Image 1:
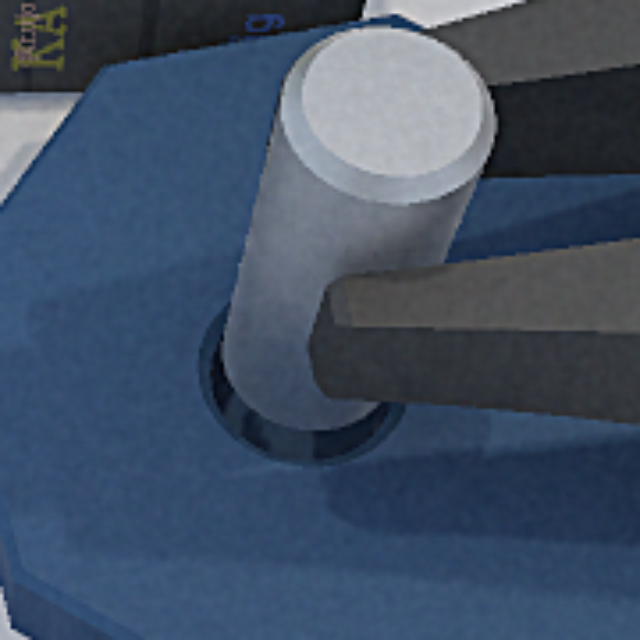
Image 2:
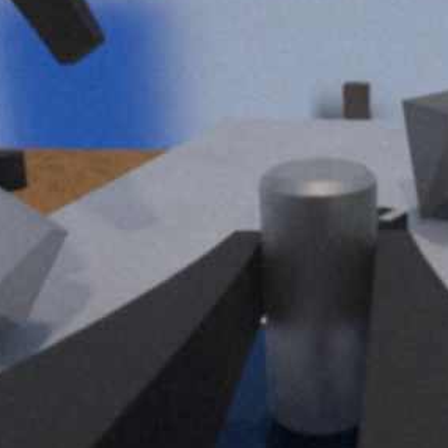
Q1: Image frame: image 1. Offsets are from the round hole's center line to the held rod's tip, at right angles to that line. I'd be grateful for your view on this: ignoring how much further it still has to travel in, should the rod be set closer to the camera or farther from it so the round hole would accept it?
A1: farther
